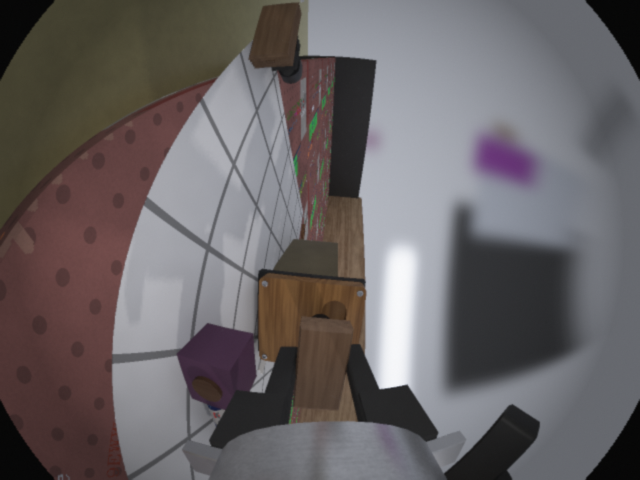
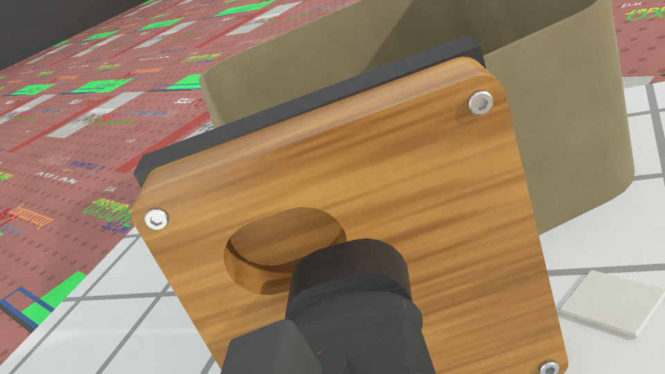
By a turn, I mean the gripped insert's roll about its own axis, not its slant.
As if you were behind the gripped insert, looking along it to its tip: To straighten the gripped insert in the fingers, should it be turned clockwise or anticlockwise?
Anticlockwise
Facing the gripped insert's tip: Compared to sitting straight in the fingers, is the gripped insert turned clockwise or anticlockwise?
Anticlockwise
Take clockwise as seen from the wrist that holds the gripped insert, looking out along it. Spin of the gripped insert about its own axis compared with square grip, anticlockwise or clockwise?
Clockwise
